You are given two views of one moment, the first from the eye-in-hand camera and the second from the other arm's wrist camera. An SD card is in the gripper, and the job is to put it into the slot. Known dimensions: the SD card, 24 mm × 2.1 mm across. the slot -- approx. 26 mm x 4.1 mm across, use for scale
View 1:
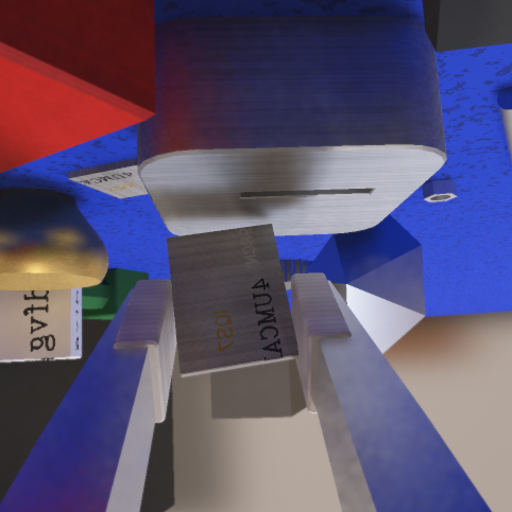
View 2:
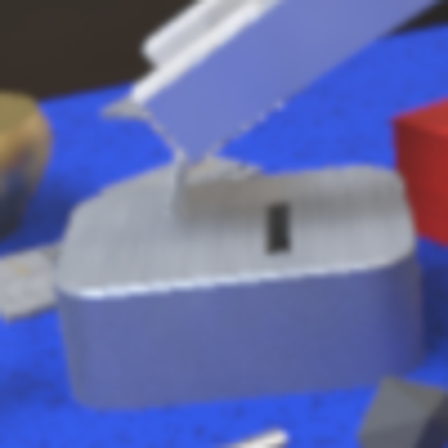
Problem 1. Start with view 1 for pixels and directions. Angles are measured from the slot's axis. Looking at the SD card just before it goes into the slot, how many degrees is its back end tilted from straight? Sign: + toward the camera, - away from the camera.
+19°

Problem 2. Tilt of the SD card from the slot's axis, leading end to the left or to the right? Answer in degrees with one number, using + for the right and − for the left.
-7

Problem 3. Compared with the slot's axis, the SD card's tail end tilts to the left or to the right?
Right

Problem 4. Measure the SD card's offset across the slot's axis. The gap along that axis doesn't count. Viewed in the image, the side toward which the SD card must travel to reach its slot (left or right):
Right

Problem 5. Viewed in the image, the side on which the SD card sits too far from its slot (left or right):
Left

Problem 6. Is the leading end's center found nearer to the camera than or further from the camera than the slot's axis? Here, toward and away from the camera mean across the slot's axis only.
Further

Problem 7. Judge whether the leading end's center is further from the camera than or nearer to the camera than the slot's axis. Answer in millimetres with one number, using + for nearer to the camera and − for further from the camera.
-18.3
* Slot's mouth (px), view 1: [306, 193]
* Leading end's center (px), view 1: [219, 232]
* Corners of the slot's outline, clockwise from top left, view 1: [240, 192], [374, 188], [369, 194], [240, 198]
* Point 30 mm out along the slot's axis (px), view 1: [316, 347]
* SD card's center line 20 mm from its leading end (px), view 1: [232, 312]
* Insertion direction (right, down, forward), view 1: [-0.05, -0.98, 0.17]
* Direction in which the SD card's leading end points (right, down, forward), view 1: [-0.18, -0.86, 0.48]
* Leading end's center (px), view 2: [175, 190]
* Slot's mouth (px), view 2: [278, 227]
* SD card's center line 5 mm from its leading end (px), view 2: [180, 167]
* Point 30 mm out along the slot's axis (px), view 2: [259, 67]
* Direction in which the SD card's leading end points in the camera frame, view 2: [-0.20, 0.83, 0.52]
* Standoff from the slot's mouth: 2.9 mm
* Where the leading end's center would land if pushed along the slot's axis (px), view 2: [177, 205]
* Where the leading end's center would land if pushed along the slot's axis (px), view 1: [219, 219]

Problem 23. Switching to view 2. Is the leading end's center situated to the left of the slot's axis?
Yes

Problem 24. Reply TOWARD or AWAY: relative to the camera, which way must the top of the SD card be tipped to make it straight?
AWAY

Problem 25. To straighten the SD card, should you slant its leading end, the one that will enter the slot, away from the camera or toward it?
toward

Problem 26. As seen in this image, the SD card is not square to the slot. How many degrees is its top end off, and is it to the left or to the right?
19 degrees, to the right

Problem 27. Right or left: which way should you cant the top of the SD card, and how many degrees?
Left, 19 degrees
